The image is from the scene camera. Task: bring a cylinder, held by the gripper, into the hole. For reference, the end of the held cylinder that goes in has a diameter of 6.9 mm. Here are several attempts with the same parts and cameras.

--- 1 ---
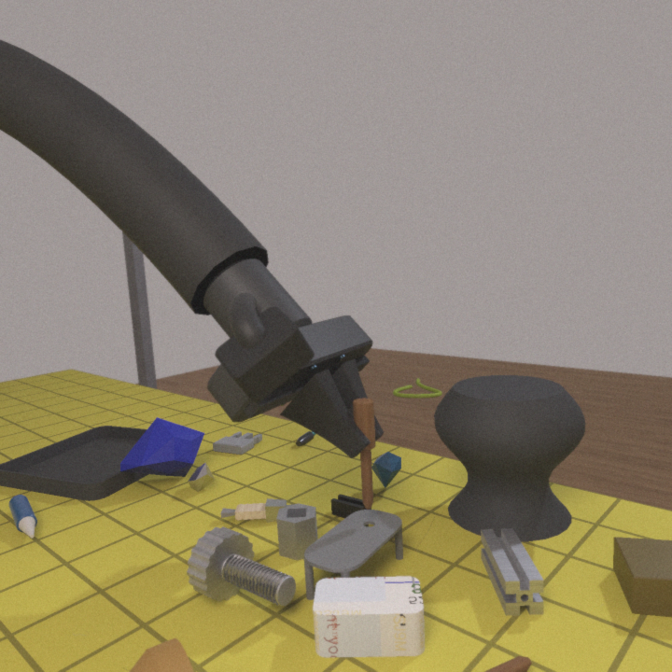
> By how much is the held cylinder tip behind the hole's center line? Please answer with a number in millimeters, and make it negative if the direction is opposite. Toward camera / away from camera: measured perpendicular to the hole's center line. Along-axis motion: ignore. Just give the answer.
0.0
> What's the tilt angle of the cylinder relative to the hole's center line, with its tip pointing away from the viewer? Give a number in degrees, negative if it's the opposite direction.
0
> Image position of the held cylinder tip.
(368, 508)
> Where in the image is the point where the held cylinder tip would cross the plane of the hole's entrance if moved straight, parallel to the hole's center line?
(369, 524)

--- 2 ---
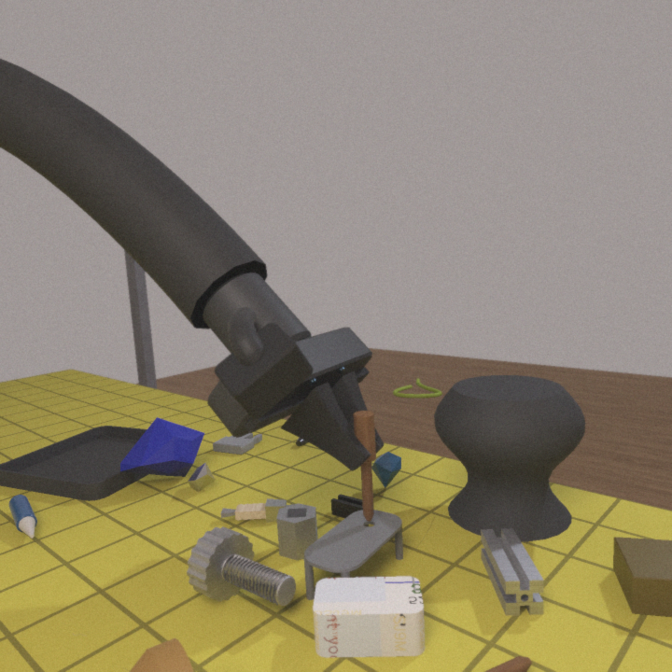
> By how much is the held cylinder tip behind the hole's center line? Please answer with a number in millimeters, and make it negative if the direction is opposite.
-0.1
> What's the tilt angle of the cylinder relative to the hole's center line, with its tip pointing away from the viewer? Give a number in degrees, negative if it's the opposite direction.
0
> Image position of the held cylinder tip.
(368, 520)
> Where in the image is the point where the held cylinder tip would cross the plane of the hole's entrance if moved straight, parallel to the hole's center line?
(369, 524)

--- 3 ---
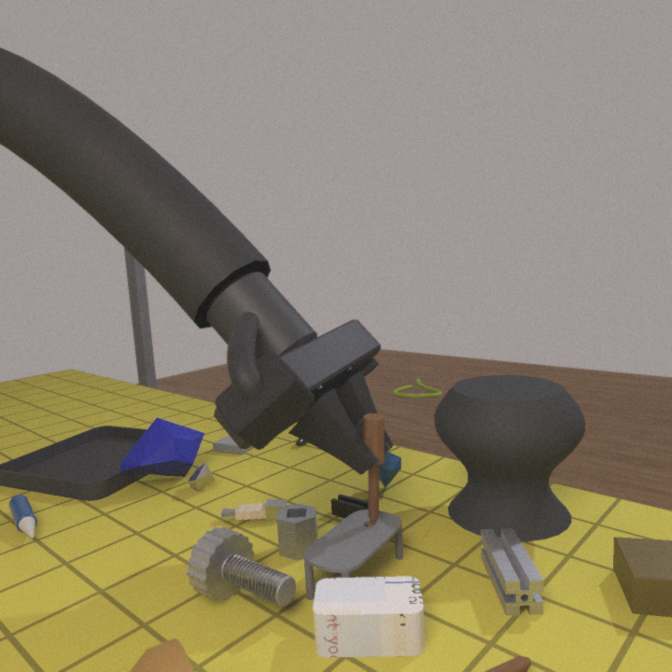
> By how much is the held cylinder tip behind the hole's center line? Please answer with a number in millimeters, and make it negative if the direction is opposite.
0.9
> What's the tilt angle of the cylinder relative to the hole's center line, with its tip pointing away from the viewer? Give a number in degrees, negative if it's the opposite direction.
0
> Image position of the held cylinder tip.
(373, 522)
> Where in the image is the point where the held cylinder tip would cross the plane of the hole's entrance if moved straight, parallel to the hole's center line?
(373, 523)

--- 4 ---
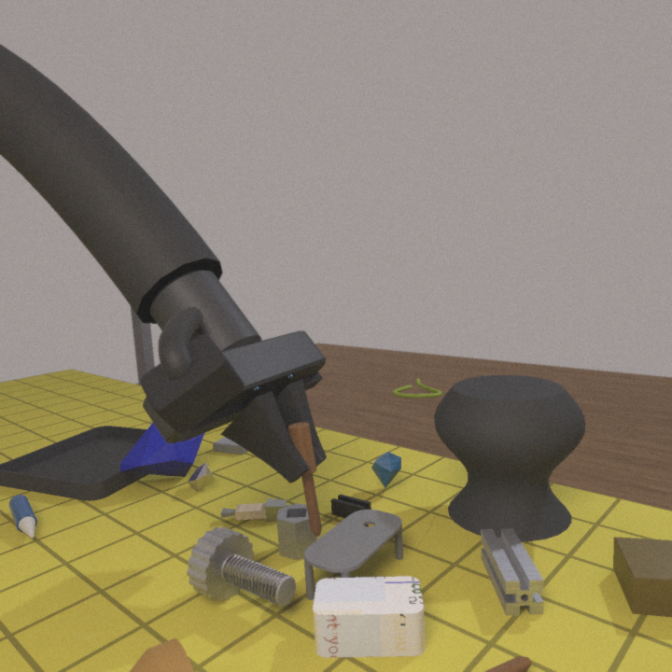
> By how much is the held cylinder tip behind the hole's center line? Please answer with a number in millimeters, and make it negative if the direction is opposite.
-11.2
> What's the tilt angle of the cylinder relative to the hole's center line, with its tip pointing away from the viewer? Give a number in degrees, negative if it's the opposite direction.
-4
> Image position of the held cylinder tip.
(317, 535)
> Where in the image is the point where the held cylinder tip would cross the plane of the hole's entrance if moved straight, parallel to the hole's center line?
(317, 535)

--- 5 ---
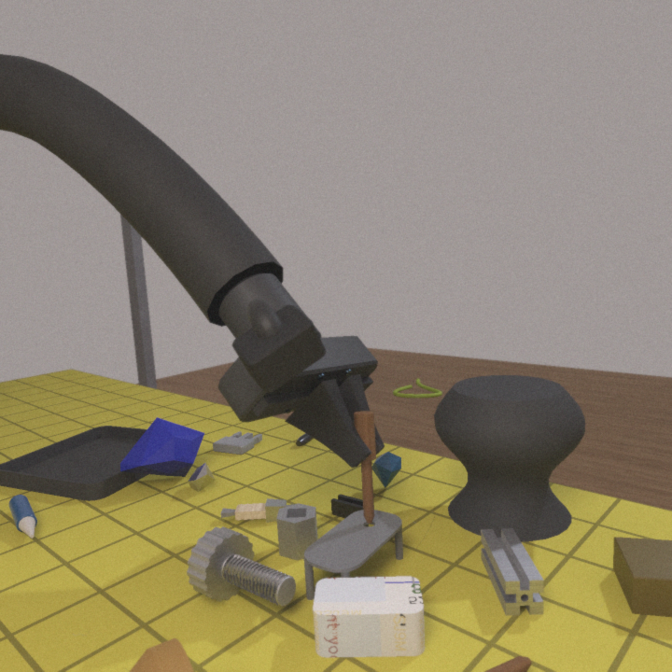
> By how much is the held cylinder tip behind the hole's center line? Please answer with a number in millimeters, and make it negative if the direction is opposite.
0.2
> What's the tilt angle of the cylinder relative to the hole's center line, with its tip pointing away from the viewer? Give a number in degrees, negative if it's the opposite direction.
-9
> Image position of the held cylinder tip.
(369, 522)
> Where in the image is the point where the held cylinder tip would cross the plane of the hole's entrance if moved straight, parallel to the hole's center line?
(369, 523)

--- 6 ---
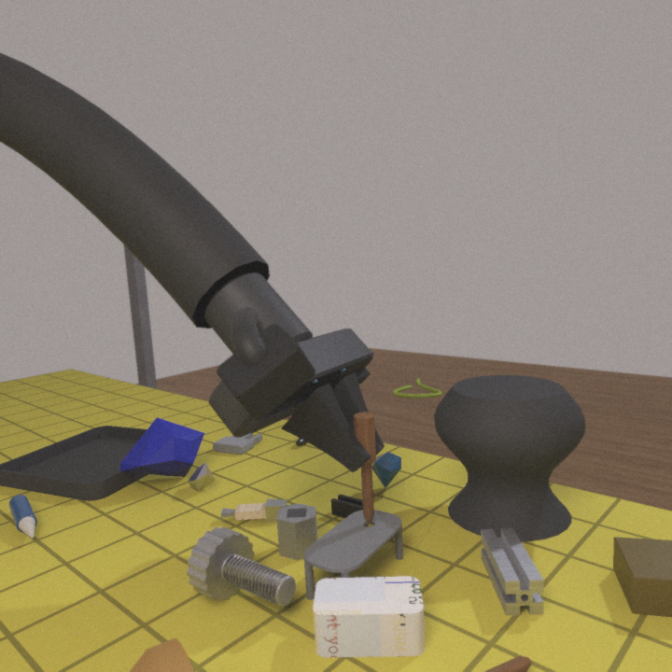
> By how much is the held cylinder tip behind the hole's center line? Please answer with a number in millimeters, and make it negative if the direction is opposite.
0.0
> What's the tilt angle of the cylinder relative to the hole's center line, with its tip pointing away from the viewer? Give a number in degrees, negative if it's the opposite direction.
0
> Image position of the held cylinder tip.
(369, 521)
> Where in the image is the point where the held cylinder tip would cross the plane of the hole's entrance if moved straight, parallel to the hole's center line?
(369, 524)

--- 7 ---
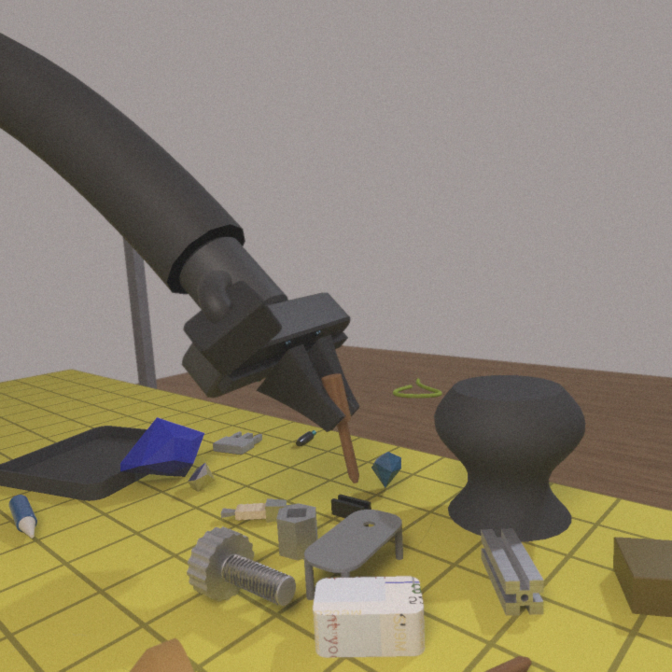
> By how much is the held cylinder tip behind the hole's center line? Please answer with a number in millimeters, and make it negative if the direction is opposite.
4.1
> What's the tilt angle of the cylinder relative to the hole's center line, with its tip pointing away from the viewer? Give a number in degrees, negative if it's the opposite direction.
-3
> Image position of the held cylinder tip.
(355, 482)
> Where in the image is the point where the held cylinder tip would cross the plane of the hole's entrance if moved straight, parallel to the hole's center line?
(357, 521)

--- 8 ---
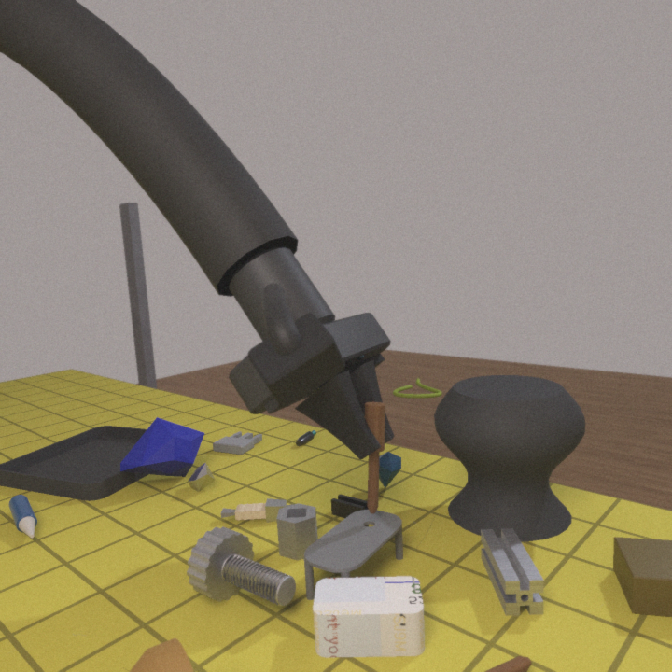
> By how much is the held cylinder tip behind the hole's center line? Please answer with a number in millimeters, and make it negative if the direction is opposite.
1.3
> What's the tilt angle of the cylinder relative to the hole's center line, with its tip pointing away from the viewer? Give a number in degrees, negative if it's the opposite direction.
-6
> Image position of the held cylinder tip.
(372, 512)
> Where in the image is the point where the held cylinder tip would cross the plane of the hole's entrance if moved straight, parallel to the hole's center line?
(373, 523)
